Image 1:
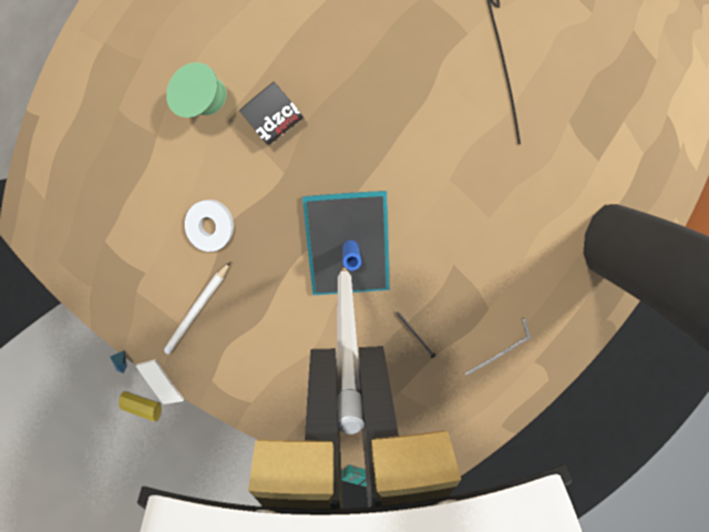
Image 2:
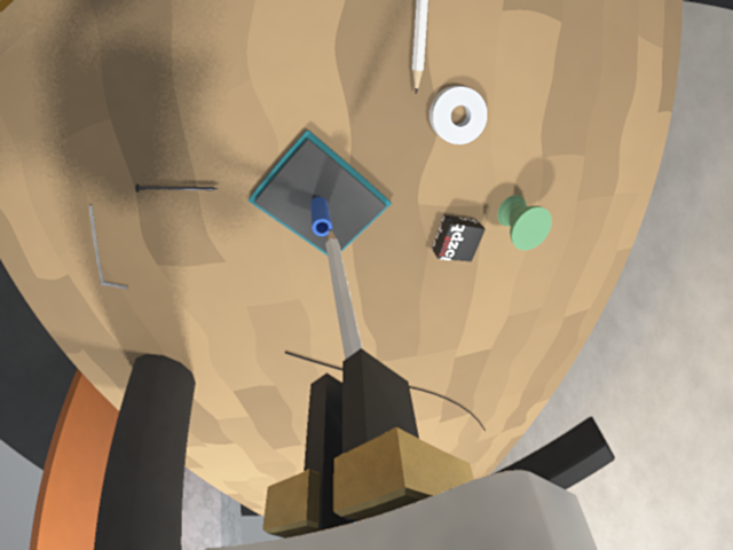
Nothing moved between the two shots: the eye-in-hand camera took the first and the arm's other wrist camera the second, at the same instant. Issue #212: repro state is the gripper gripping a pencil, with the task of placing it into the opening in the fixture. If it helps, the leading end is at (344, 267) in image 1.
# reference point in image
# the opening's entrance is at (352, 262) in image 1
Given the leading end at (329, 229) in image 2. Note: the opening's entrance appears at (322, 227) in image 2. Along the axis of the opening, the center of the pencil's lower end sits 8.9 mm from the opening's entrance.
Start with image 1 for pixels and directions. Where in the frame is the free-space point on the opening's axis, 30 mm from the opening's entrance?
(354, 279)

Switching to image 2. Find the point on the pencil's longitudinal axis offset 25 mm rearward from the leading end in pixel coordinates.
(334, 254)

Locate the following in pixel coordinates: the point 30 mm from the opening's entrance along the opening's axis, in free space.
(326, 256)

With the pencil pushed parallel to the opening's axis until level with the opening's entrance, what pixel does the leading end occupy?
(328, 221)

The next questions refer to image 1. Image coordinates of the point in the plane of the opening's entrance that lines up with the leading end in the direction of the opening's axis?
(343, 262)

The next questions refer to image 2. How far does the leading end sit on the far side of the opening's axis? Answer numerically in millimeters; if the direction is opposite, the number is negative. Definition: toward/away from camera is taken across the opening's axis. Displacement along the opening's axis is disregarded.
-3.2

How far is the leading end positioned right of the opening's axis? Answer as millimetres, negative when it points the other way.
4.1

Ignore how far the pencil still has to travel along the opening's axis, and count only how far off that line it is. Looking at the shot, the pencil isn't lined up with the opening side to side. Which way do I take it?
Left

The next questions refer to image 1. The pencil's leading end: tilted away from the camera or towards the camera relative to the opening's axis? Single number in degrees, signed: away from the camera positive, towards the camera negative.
0.0
